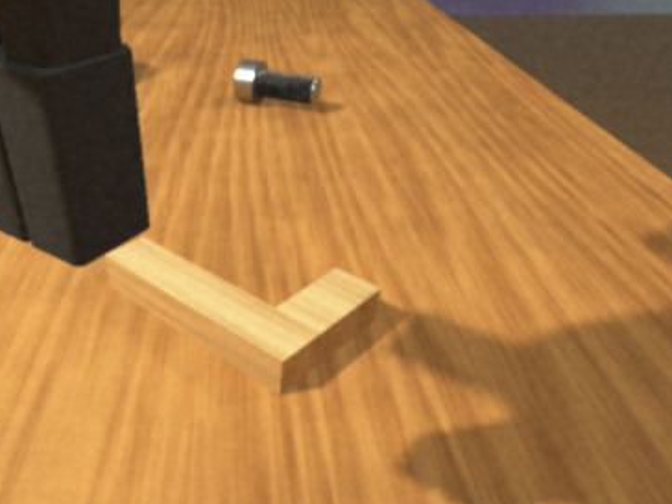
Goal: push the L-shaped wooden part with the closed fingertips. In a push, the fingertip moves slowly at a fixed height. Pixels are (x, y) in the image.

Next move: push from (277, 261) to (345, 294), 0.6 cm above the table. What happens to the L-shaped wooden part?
It slides, and turns clockwise by about 20° (seen from above).
